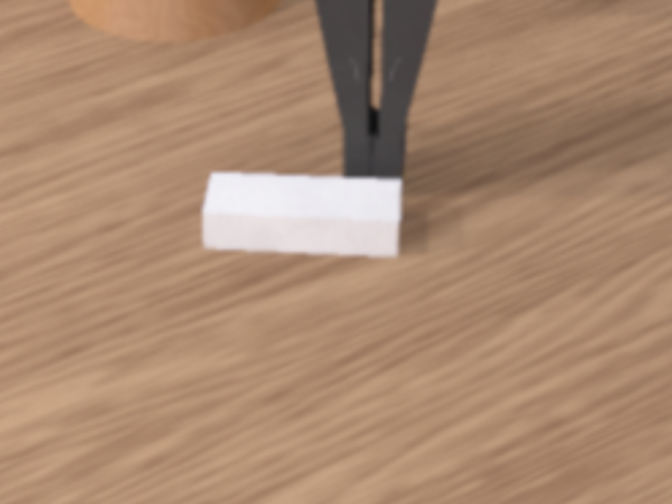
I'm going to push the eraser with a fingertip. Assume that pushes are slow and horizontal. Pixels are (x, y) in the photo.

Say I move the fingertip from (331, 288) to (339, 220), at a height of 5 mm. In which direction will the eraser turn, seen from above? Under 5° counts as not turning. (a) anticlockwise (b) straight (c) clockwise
a
